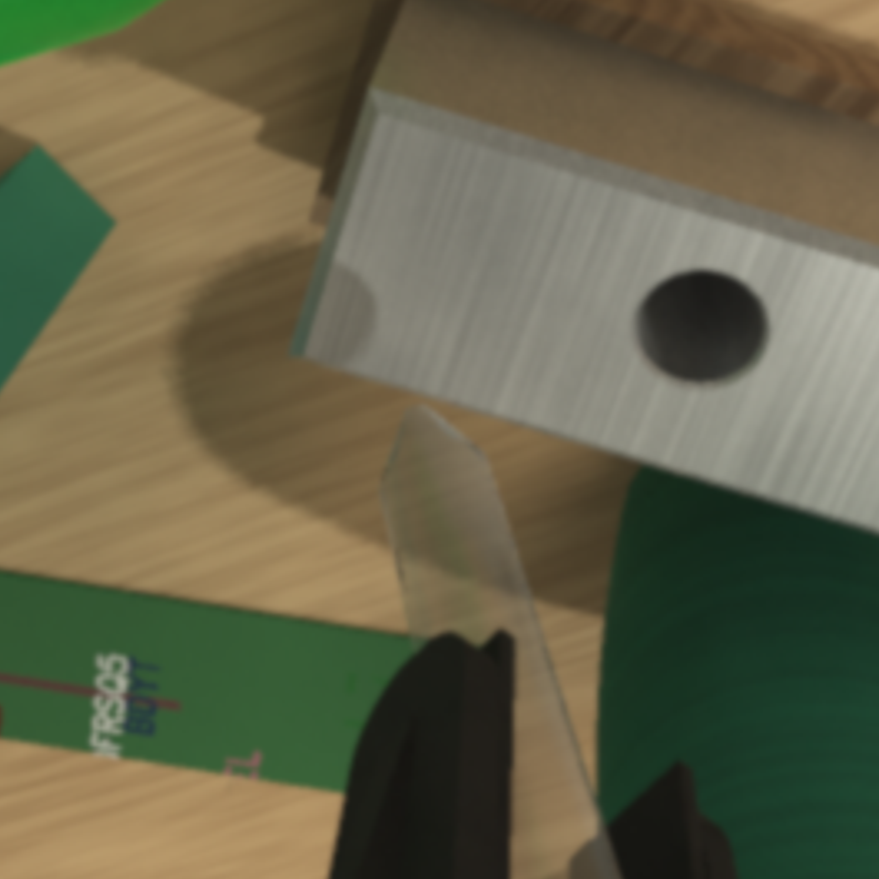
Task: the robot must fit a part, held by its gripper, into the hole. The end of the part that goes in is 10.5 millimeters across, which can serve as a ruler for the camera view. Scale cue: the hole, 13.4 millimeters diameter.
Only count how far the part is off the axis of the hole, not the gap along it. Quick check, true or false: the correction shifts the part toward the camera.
True

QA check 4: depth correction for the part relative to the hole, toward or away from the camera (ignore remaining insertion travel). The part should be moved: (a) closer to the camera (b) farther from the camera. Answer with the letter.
a

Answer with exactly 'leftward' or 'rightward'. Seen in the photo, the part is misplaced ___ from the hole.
leftward

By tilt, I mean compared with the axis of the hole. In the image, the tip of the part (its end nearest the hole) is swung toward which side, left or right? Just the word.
left

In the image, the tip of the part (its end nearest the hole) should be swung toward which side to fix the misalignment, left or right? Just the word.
right

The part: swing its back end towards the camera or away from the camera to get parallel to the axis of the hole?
towards
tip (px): [417, 414]
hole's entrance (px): [700, 330]
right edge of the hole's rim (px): [764, 333]
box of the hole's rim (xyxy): [637, 273, 764, 385]
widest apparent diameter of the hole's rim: 128 px
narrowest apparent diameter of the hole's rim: 111 px
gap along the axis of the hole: 11.9 mm
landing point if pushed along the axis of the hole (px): [430, 350]
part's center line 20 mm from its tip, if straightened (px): [388, 550]
